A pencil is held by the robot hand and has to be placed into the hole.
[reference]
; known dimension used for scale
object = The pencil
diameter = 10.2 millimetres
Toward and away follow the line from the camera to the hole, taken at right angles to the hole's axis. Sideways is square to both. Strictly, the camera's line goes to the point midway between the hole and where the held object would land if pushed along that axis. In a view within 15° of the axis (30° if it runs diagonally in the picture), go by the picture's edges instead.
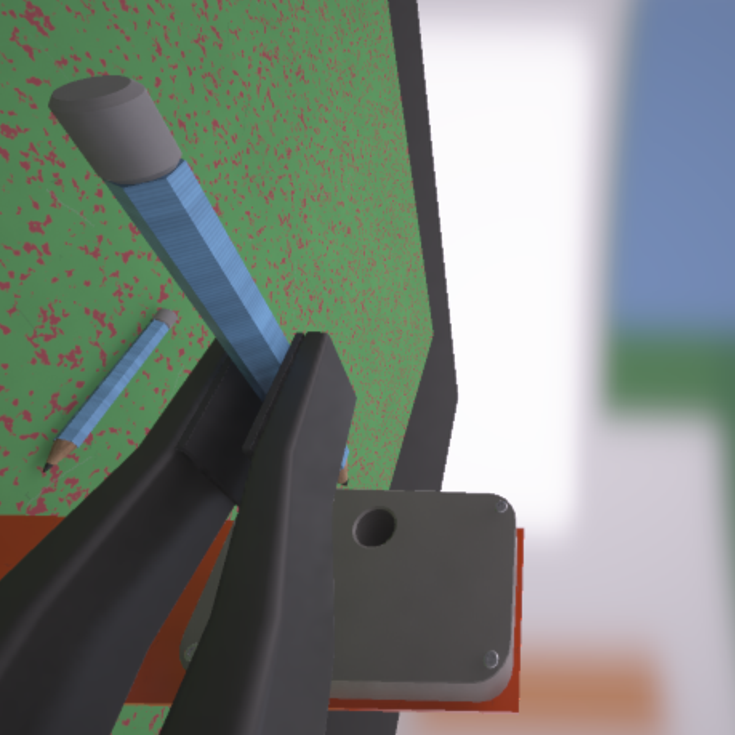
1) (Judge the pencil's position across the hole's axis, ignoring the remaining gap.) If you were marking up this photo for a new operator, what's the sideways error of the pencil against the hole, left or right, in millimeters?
Left, 1.3 mm
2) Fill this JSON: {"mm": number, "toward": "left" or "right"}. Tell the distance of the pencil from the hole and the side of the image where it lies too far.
{"mm": 1.3, "toward": "left"}
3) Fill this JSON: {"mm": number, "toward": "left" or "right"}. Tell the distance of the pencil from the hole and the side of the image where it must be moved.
{"mm": 1.3, "toward": "right"}
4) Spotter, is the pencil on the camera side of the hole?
No
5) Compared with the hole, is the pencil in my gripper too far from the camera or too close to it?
It's too far from the camera.
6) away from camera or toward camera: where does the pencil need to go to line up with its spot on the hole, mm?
toward camera, 1.5 mm
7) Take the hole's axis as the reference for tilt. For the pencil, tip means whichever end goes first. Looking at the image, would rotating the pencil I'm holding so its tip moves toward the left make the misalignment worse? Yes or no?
No
